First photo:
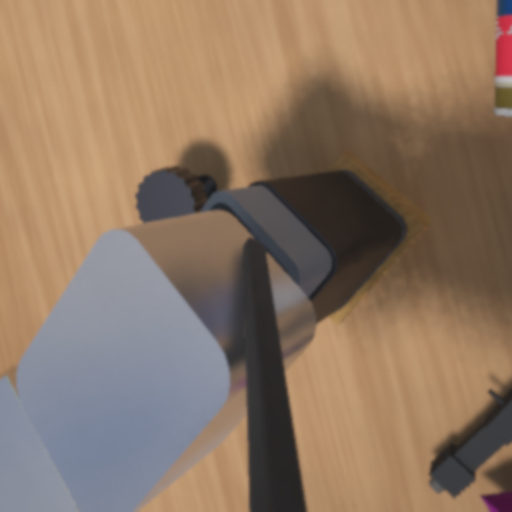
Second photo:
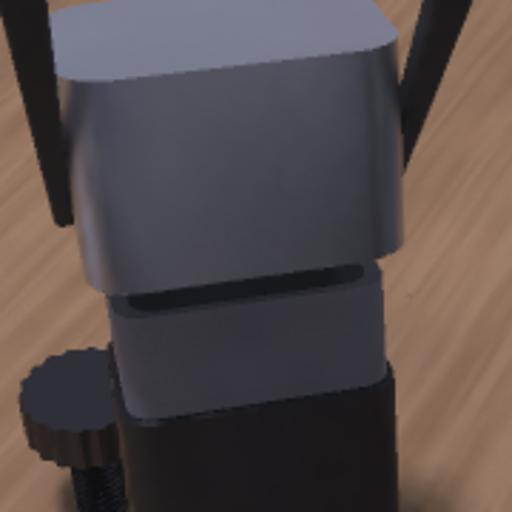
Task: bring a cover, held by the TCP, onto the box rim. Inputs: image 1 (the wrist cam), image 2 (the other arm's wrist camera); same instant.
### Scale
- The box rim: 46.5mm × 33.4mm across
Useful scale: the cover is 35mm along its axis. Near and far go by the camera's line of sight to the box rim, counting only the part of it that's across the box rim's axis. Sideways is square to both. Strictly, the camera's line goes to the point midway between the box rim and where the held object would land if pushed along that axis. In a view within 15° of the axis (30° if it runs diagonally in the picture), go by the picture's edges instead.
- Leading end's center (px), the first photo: (210, 328)
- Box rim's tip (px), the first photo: (214, 289)
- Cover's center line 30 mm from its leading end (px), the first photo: (124, 371)
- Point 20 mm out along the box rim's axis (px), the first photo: (166, 308)
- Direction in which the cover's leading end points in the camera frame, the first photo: [0.55, 0.03, 0.83]
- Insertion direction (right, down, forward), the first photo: [0.55, 0.03, 0.83]
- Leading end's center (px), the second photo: (235, 228)
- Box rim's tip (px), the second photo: (237, 261)
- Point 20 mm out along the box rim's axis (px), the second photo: (227, 154)
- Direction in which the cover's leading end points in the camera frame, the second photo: [0.04, 0.85, 0.53]
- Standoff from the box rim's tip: 10.2 mm
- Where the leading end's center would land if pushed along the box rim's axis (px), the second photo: (240, 283)
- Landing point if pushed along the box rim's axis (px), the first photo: (233, 317)
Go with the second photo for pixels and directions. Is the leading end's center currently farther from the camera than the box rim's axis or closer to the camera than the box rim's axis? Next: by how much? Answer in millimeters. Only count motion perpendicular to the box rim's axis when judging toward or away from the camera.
Closer, 9.0 mm
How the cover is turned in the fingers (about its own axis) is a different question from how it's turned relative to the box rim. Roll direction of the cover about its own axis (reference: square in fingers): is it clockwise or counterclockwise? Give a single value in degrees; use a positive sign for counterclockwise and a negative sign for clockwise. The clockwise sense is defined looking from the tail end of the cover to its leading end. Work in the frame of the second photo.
0
